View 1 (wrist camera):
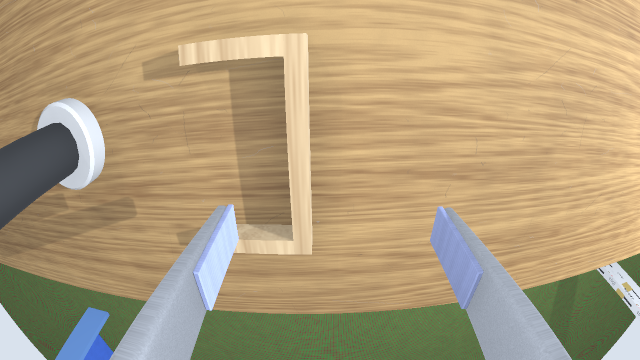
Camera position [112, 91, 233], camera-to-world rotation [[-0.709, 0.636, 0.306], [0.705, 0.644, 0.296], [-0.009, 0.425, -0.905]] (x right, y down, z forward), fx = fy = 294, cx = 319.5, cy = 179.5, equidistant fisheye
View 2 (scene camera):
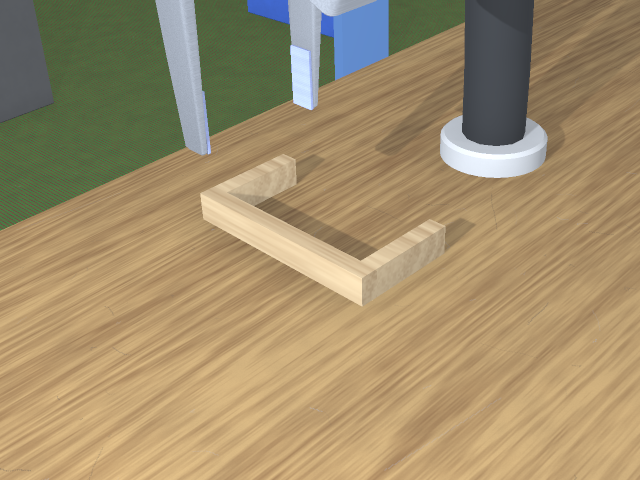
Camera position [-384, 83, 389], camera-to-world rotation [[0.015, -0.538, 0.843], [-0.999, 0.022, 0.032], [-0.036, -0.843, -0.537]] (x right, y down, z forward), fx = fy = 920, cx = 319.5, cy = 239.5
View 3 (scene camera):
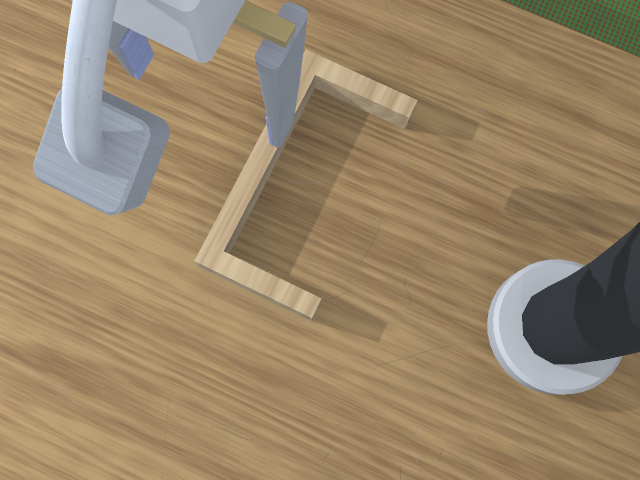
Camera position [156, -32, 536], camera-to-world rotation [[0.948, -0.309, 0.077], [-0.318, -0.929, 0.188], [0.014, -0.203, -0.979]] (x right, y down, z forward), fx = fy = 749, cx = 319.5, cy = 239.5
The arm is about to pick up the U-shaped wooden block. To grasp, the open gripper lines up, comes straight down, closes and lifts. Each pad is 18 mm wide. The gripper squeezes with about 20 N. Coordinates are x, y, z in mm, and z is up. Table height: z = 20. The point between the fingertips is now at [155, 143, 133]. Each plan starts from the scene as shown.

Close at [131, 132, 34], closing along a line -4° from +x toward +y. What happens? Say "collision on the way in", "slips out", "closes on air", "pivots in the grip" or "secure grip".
collision on the way in

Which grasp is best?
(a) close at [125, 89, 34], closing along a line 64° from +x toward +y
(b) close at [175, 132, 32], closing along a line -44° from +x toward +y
(b)

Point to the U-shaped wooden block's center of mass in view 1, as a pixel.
[272, 153]

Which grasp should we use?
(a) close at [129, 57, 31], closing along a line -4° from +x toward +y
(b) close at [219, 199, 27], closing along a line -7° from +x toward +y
(a)

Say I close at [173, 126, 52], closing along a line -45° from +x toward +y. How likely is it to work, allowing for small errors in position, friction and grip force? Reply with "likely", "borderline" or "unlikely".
unlikely

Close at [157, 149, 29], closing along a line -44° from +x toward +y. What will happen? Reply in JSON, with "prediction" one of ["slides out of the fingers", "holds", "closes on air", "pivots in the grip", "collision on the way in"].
{"prediction": "holds"}

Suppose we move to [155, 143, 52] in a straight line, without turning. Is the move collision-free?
Yes.

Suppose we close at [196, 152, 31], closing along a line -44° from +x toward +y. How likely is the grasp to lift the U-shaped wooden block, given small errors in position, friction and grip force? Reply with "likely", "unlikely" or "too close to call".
likely

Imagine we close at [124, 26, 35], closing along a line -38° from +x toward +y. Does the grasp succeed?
No.
